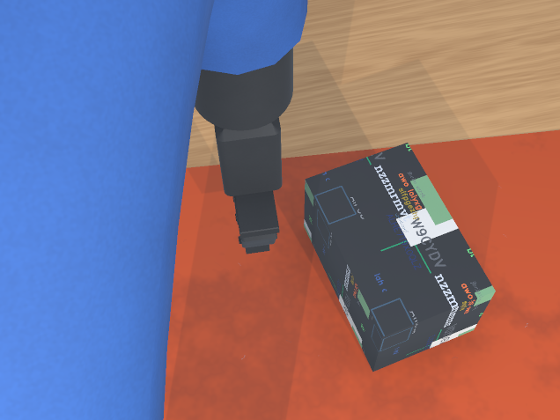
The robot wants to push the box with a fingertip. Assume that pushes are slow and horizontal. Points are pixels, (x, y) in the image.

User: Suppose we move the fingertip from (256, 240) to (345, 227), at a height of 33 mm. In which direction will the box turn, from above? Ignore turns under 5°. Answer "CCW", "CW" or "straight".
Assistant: CW
